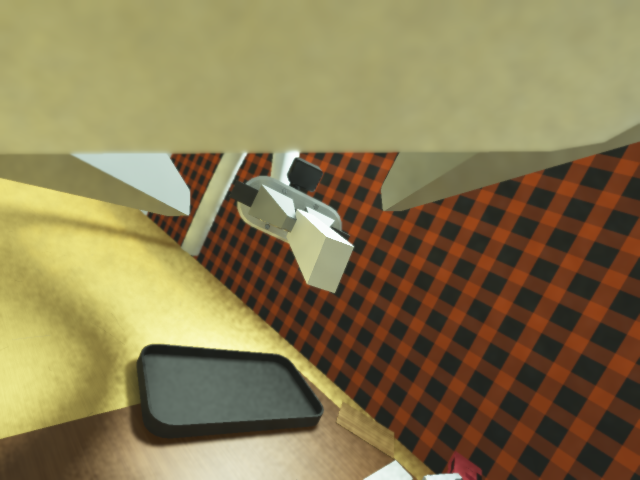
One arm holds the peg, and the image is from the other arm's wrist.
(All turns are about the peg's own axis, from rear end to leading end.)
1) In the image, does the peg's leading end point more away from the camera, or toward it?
toward

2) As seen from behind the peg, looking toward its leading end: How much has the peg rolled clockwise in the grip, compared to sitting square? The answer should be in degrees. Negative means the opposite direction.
5
